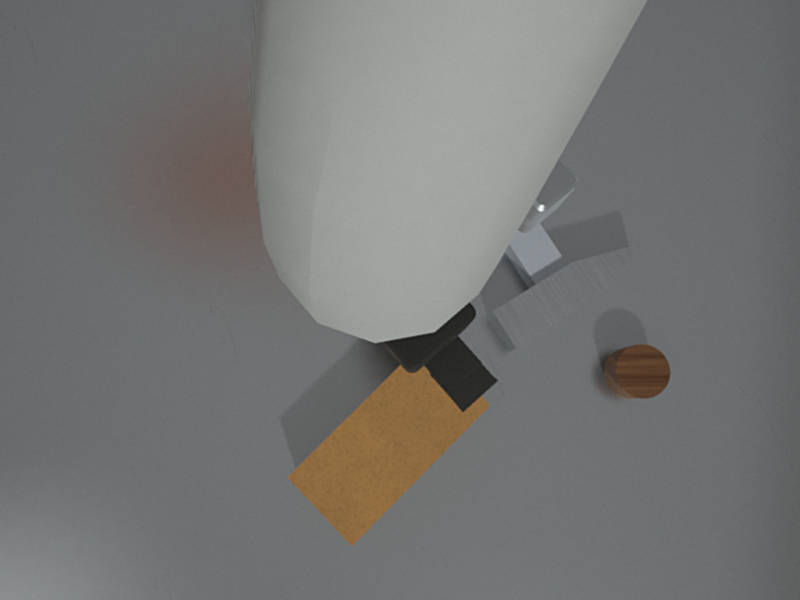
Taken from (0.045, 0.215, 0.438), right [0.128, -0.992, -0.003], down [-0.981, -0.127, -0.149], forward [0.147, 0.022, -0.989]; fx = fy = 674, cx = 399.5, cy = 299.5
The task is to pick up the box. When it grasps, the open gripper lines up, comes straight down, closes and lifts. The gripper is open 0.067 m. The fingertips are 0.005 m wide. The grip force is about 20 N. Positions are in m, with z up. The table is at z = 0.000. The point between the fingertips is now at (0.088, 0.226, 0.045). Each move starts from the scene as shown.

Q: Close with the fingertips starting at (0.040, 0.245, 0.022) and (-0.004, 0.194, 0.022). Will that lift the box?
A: Yes.

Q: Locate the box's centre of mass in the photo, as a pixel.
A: (390, 439)

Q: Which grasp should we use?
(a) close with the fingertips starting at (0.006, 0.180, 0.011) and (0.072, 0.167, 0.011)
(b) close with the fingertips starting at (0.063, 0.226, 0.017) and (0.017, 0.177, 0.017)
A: (b)

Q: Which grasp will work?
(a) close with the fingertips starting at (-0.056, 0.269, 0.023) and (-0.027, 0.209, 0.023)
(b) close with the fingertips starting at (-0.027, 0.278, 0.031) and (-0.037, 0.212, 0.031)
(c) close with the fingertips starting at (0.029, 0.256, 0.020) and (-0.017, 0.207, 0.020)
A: (c)

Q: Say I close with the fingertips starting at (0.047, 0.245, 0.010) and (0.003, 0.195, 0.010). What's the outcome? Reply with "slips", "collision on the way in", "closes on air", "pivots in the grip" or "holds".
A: holds

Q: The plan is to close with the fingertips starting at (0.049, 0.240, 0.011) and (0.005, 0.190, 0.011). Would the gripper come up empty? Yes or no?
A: No

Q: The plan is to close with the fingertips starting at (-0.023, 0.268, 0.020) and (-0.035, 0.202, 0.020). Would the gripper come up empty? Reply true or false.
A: true

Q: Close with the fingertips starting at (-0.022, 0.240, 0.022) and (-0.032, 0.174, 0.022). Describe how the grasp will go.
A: A finger hits the box on the way in.

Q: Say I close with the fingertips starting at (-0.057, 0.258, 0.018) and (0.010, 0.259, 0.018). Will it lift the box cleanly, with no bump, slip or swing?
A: No
